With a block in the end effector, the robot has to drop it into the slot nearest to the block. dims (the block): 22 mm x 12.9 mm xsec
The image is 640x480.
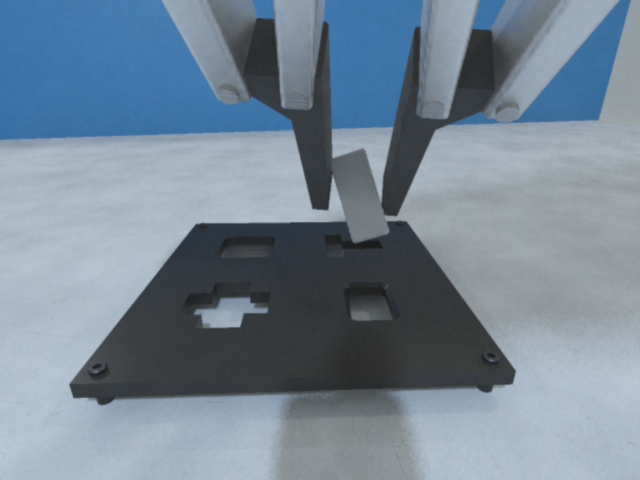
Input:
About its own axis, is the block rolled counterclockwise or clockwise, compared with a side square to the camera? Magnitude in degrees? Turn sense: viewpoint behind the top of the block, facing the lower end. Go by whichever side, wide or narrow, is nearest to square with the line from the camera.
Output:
3° clockwise
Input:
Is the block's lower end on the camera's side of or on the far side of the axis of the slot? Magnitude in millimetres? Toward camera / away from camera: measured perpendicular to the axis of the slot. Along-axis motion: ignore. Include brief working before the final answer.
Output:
Lower end at (372, 237), slot at (369, 299)
Gap along the axis ≈ 27.7 mm
Pushed straight in, it lands at (368, 302)
Its miss has a component of 2.8 px towards the camera
Scale that way ≈ 1.31 px/mm
Offset = 2.8 / 1.31 = 2.1 mm
So: 2.1 mm to the camera's side
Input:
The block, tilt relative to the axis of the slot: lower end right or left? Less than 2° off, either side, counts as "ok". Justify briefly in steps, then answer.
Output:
Lower end at (372, 237)
30 mm back along its center line: (349, 158)
If it were straight, that would be at (376, 154)
The difference has a component of 28.5 px left
At about 2.86 px/mm, that's 28.5 / 2.86 = 10.0 mm
Its top leans asin(10.0 / 30) = 19° that way, so its lower end points right
So: right
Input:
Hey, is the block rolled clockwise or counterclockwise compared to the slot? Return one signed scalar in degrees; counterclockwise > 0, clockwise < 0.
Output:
-9
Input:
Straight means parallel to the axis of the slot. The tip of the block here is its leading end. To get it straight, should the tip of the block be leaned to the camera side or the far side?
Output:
Lean it 20° to the far side.
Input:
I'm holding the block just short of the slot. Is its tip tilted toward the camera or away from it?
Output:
Toward the camera.
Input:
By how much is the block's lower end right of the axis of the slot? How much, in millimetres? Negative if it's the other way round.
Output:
-0.3
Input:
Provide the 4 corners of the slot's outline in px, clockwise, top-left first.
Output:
(345, 284), (384, 283), (397, 317), (352, 318)
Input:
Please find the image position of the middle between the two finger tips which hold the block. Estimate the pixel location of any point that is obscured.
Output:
(356, 192)
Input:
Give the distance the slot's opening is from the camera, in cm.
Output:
15.5 cm
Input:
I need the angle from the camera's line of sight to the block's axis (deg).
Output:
88
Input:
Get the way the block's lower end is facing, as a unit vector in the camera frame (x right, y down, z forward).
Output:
[0.28, 0.96, 0.01]
